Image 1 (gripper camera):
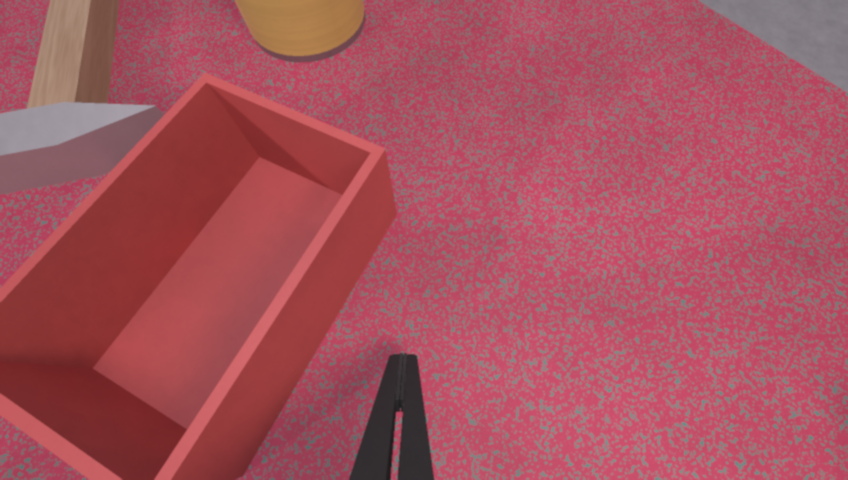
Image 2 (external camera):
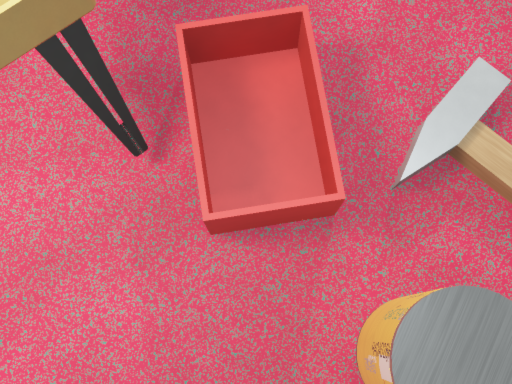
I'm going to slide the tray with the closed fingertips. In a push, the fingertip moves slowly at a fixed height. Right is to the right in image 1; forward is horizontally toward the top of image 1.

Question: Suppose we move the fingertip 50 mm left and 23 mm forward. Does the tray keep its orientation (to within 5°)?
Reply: Yes.

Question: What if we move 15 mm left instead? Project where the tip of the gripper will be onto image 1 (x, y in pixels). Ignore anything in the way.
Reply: [366, 359]

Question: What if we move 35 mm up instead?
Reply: [396, 349]

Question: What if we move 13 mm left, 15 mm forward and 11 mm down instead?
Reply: [375, 325]

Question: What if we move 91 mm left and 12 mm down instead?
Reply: [196, 361]

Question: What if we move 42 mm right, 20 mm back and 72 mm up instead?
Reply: [585, 433]
